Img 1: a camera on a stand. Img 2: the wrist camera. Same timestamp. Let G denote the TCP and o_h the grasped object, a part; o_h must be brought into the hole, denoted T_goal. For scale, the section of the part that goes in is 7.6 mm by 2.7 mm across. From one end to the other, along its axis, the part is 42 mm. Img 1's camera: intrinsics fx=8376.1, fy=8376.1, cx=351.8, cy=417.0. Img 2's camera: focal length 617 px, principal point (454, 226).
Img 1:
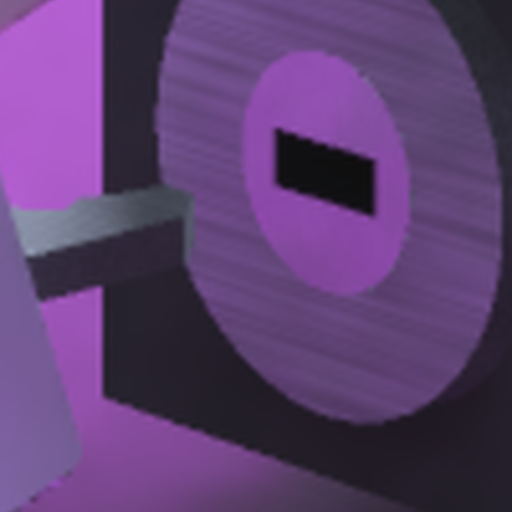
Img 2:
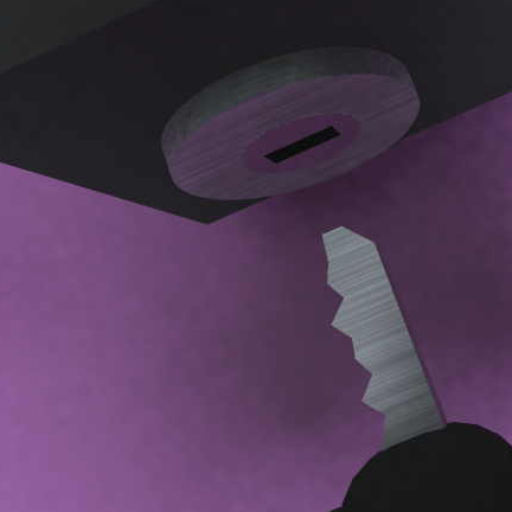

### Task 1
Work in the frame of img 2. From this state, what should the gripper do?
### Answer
It's lined up and straight, so push it straight in.

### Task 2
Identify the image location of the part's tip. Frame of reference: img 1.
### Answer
(180, 213)

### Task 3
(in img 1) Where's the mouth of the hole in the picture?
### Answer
(326, 172)

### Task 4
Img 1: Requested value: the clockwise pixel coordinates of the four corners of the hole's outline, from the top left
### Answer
(275, 127), (377, 159), (377, 218), (275, 185)

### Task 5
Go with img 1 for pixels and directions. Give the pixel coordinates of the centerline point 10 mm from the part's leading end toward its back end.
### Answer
(39, 249)

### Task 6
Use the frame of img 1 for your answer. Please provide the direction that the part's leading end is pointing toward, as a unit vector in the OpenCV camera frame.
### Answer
[0.73, -0.21, 0.65]

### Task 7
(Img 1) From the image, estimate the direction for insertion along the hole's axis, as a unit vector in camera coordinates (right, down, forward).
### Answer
[0.73, -0.21, 0.65]

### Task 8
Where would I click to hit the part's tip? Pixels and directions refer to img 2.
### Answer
(335, 232)

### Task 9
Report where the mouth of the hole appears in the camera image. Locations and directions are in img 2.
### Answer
(303, 144)

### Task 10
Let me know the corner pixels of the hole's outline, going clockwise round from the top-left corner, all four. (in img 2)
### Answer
(263, 155), (331, 125), (341, 134), (275, 163)

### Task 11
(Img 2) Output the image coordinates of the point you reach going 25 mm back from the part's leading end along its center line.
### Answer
(419, 459)

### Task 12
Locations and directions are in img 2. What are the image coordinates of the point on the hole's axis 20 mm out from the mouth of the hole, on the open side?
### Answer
(365, 313)

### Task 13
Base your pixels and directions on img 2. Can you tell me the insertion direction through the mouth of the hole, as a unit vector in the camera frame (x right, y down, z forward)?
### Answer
[-0.37, -0.91, 0.19]

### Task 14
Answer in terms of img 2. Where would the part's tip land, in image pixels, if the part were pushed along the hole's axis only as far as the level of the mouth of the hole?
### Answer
(303, 145)

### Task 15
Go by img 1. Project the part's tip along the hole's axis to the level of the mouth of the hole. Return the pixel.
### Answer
(326, 175)
